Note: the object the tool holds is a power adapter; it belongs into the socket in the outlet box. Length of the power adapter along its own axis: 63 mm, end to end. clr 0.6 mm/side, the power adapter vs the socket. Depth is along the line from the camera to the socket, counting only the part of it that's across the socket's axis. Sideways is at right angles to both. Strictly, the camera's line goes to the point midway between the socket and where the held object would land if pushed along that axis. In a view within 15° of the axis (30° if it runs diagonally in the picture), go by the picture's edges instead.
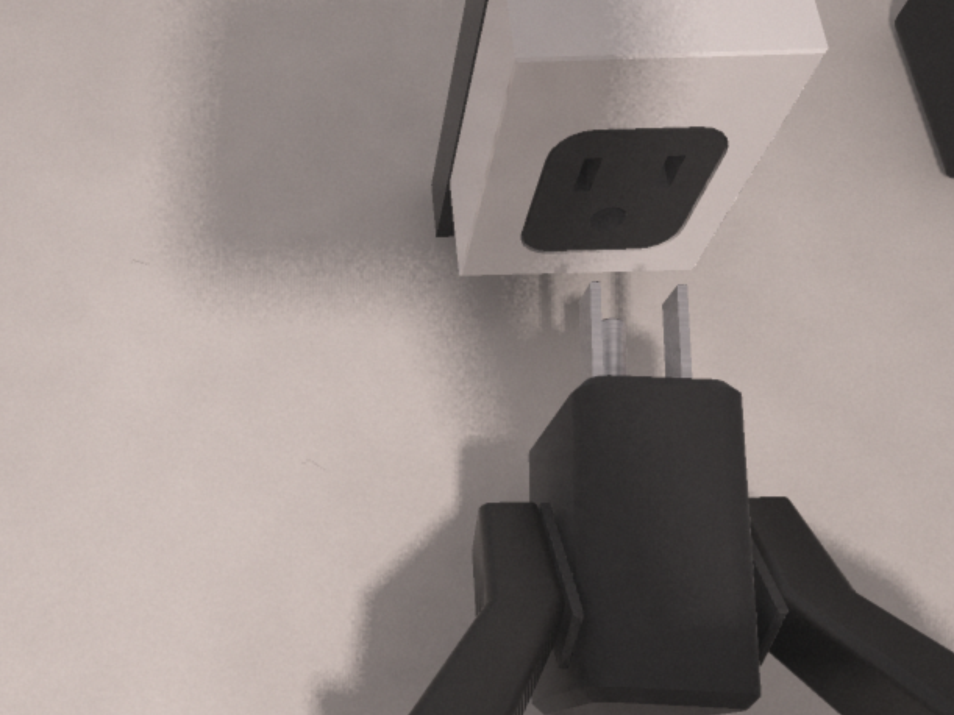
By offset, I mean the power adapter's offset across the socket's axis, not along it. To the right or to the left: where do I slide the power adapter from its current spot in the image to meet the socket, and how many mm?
To the right, 2.3 mm
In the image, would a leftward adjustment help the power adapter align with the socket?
No
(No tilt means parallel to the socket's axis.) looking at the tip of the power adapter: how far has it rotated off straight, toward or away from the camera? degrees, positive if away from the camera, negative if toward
-5°
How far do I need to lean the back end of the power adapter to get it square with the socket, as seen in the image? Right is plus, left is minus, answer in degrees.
6°
